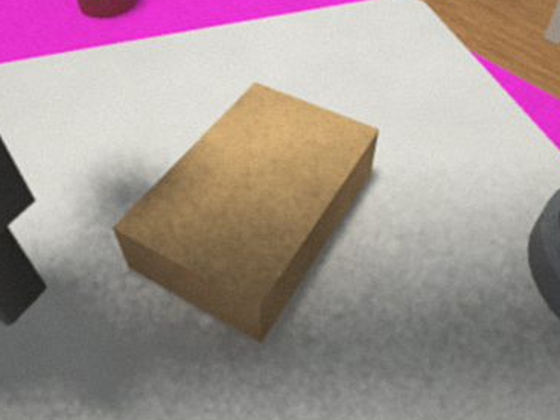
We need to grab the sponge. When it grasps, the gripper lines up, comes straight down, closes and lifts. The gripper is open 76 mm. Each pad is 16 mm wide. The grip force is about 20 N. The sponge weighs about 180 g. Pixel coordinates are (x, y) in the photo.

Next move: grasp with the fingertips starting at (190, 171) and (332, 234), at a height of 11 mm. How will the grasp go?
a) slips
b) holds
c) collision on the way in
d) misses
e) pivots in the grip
b
